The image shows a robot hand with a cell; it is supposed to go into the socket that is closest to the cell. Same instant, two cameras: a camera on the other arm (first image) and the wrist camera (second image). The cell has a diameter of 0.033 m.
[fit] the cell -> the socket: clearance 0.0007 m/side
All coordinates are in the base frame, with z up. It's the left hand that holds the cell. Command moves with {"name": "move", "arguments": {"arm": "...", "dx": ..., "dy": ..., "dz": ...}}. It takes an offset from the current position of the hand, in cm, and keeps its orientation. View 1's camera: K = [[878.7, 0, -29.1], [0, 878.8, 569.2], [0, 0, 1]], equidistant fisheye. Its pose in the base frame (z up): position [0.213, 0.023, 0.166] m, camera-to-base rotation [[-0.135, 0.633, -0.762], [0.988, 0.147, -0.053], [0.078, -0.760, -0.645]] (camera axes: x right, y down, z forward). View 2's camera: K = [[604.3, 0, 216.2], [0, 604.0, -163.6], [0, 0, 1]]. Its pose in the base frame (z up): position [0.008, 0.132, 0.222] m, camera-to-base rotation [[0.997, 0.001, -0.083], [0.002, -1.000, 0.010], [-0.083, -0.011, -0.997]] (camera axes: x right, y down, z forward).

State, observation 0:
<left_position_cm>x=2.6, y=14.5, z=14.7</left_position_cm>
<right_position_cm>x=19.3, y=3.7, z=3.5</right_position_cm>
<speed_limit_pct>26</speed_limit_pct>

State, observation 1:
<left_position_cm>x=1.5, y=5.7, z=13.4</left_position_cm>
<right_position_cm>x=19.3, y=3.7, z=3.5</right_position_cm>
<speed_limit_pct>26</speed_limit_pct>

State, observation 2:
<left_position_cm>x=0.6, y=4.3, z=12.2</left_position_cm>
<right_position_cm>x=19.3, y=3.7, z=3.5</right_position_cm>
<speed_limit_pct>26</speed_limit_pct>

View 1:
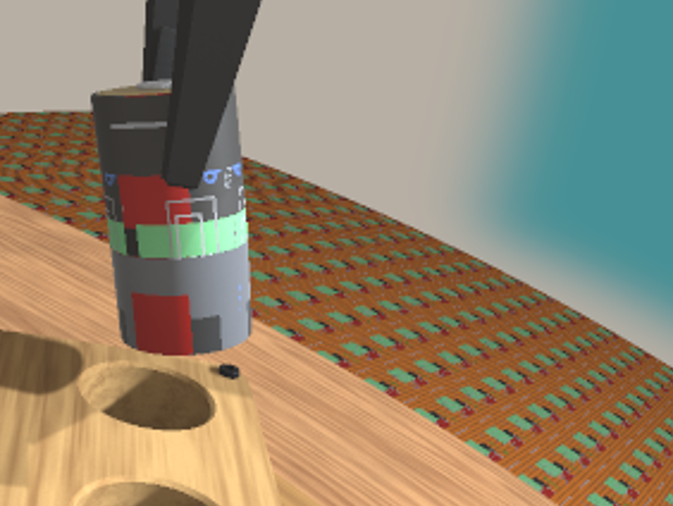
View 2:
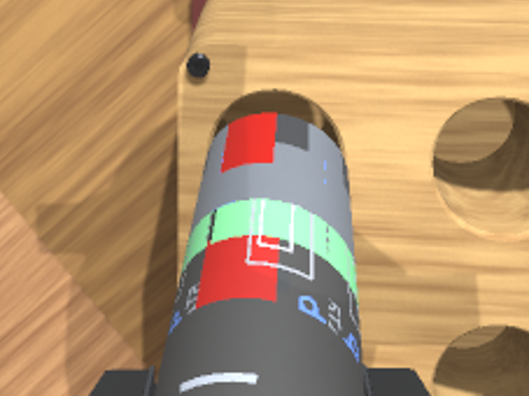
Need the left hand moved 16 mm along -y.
{"name": "move", "arguments": {"arm": "left", "dx": 0.0, "dy": -1.6, "dz": 0.0}}
